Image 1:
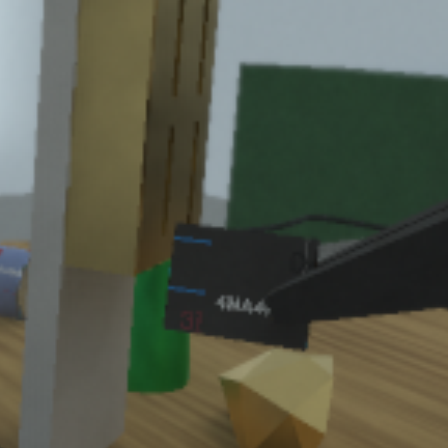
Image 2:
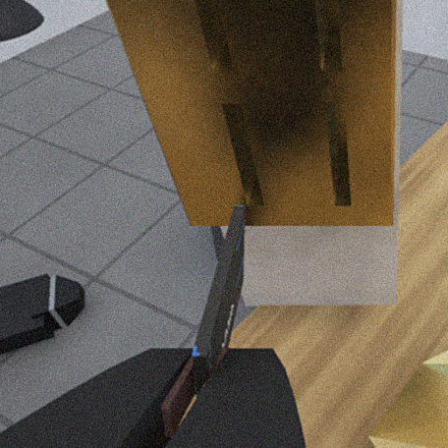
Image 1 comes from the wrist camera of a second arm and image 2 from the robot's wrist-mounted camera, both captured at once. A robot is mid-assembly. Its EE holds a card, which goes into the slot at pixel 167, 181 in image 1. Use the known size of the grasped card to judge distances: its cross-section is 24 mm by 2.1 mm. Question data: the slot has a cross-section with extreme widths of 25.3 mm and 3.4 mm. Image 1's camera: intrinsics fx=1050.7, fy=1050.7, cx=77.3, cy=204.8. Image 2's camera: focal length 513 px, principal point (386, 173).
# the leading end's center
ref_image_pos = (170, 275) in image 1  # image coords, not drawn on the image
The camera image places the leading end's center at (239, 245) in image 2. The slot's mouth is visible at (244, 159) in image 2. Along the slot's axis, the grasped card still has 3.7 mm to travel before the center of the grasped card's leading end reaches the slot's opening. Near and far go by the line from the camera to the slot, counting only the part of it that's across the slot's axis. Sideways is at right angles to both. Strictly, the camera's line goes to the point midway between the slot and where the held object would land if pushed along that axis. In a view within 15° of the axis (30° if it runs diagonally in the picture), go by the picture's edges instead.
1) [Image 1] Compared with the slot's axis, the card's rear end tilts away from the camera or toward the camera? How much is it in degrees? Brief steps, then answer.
If it were straight, the card would be seen about 72° from end-on
It's seen about 73° from end-on
Its rear end leans 73 - 72 = 1° away from the camera, so its leading end points toward the camera
Answer: away, 1°
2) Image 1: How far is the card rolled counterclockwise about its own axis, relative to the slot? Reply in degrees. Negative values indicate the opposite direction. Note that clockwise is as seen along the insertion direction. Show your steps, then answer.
Across its leading end, its midline runs from (163, 328) to (176, 222)
Matched to the slot, that would run from (167, 326) to (173, 222)
So it's rolled about 11° clockwise
Answer: -11
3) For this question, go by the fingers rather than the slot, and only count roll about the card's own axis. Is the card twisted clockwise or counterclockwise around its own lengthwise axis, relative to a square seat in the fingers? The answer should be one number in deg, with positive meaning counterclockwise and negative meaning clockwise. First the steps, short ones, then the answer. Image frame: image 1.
Across its leading end, its midline runs from (163, 328) to (176, 222)
Square in the fingers, that would run from (167, 326) to (173, 222)
So it's rolled about 11° clockwise
Answer: -11
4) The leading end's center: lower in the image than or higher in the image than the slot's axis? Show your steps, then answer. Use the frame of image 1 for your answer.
Leading end at (170, 275), slot at (167, 181)
Gap along the axis ≈ 3.7 mm
Pushed straight in, it lands at (154, 272)
Its miss has a component of 92.5 px down in the image
Scale that way ≈ 4.41 px/mm
Offset = 92.5 / 4.41 = 21.0 mm
Answer: lower
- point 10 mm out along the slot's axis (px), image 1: (210, 186)
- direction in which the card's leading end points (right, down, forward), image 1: [-0.92, -0.11, 0.38]
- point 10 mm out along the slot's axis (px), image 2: (233, 196)
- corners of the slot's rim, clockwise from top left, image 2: (221, 103), (241, 103), (264, 206), (247, 206)
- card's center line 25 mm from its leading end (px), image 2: (211, 354)
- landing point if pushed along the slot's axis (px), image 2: (243, 231)
